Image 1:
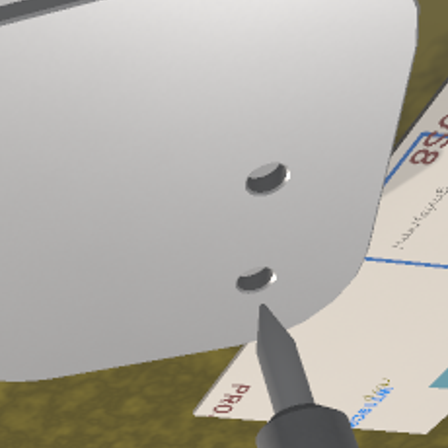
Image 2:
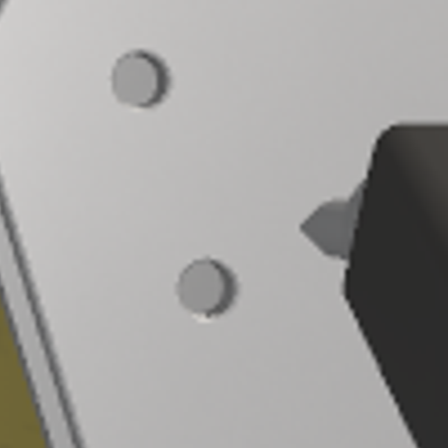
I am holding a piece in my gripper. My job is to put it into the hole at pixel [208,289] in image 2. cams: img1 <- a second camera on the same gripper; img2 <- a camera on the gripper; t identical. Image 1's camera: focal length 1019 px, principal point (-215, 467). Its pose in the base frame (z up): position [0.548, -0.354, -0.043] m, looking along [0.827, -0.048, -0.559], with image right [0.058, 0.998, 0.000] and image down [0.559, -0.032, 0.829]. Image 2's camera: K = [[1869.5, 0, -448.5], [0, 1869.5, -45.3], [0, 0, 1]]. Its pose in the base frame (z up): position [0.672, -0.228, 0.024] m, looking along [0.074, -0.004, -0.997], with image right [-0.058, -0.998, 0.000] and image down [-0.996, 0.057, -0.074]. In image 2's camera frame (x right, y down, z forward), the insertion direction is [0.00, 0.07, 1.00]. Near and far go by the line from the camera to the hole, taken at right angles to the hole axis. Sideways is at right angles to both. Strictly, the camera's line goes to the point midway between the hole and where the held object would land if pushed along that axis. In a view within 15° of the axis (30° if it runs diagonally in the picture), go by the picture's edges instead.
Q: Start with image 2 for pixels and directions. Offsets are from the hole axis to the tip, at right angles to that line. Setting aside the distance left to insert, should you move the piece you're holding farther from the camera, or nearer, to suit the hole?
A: Nearer
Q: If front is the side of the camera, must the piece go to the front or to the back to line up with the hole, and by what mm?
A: To the front, 1 mm.
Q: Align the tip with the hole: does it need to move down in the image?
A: Yes
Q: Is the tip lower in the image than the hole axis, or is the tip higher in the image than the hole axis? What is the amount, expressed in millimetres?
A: Higher, 8 mm
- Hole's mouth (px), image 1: (267, 179)
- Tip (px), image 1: (262, 305)
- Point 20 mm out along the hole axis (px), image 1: (307, 281)
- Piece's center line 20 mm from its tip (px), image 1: (299, 424)
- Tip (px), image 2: (304, 227)
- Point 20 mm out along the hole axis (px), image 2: (289, 314)
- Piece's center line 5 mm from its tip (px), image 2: (327, 228)
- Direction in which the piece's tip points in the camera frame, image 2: [0.00, 0.12, 0.99]
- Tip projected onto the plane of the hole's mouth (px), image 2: (232, 214)
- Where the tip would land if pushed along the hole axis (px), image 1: (231, 218)
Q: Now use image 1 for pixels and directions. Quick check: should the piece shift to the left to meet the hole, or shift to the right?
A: It should shift to the right.
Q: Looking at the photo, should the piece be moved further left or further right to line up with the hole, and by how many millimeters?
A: Further right, 6 mm
